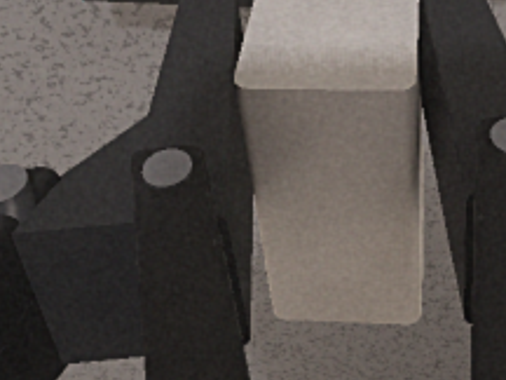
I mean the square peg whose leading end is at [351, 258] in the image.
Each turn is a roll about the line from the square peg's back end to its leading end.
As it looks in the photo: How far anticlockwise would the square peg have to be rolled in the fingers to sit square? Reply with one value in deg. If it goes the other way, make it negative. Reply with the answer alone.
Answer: 9
